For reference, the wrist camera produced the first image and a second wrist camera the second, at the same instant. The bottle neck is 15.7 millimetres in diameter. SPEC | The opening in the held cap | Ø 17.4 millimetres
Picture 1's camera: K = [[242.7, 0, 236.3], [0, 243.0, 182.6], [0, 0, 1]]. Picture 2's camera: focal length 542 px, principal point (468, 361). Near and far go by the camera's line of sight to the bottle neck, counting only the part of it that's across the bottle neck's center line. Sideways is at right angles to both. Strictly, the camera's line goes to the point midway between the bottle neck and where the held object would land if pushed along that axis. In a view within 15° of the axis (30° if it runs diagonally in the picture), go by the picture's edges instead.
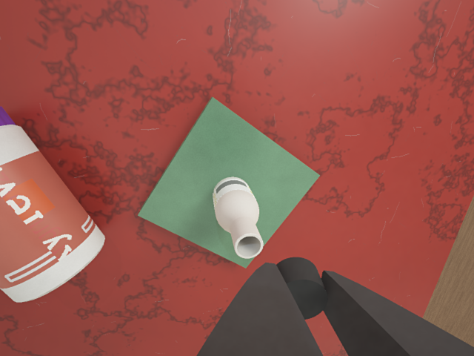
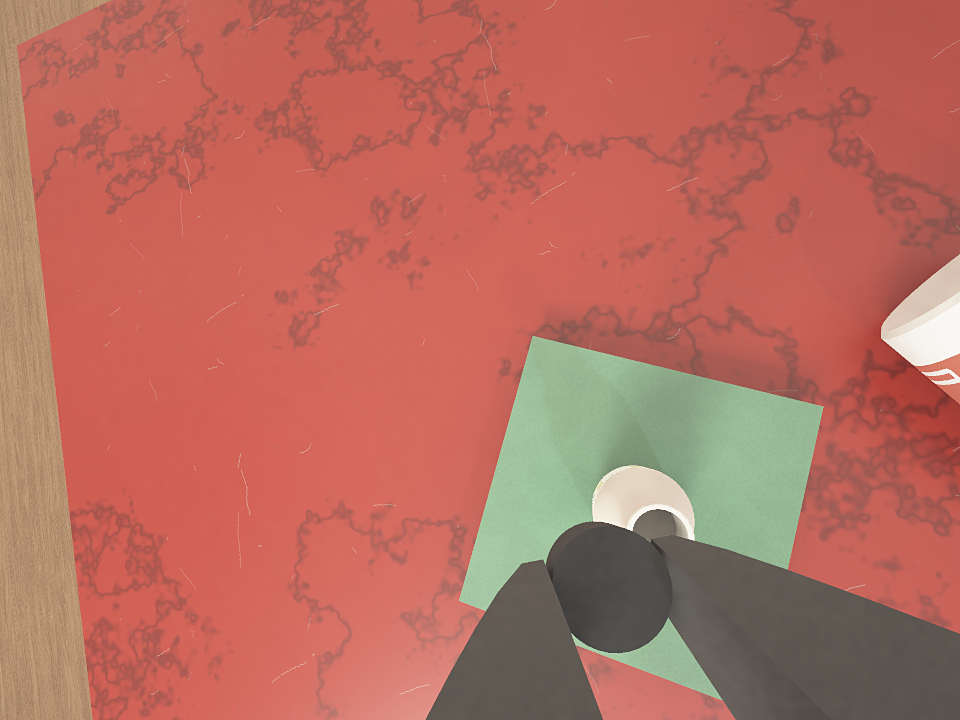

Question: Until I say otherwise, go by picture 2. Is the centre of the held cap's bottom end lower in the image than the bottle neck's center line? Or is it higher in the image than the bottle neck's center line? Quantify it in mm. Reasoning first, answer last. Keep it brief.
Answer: Leading end at (597, 575), bottle neck at (660, 536)
Gap along the axis ≈ 23.8 mm
Pushed straight on, it lands at (595, 553)
Its miss has a component of 19.3 px toward the bottom of the picture
Scale that way ≈ 4.31 px/mm
Offset = 19.3 / 4.31 = 4.5 mm
Answer: lower, 4.5 mm
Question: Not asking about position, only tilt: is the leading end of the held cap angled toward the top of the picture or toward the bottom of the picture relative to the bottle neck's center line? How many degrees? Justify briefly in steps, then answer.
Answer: Leading end at (597, 575)
10 mm back along its center line: (607, 584)
If it were straight, that would be at (598, 587)
The difference has a component of 3.5 px toward the top of the picture
At about 5.74 px/mm, that's 3.5 / 5.74 = 0.6 mm
Its rear end leans asin(0.6 / 10) = 3° that way, so its leading end points toward the bottom of the picture
Answer: down, 3 deg
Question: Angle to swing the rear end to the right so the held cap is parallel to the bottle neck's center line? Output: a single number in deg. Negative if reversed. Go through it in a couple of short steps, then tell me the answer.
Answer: Leading end at (597, 575)
10 mm back along its center line: (607, 584)
If it were straight, that would be at (598, 587)
The difference has a component of 9.4 px to the right
At about 5.61 px/mm, that's 9.4 / 5.61 = 1.7 mm
Its rear end leans asin(1.7 / 10) = 10° that way, so its leading end points to the left
Answer: -10
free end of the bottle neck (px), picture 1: (249, 246)
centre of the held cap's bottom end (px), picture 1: (294, 275)
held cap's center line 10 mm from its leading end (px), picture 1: (298, 293)
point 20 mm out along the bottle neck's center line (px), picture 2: (673, 551)
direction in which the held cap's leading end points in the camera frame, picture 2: [0.04, 0.22, 0.97]
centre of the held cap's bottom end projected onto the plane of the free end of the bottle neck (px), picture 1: (277, 245)
